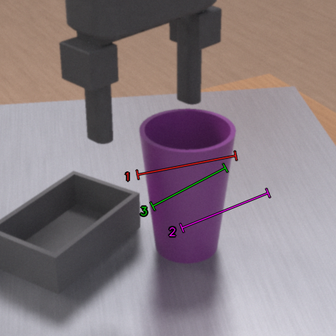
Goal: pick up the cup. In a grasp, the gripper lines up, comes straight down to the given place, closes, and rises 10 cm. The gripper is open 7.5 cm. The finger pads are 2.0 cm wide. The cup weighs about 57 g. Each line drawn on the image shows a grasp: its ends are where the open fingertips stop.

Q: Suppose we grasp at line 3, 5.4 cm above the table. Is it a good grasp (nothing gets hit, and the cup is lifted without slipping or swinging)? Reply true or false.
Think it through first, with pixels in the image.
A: Open fingertips: (152, 206) and (225, 167)
Way in: clear.
The fingers overlap it by 4.3 cm from their tips.
Width at the pads: 6.6 cm
Once gripped, the pads press on it about 5° from head-on.
Weight: about 57 g
Center of mass: (187, 191), 0.5 cm horizontally from the middle of where it's gripped
The pads can hold that.
Answer: true
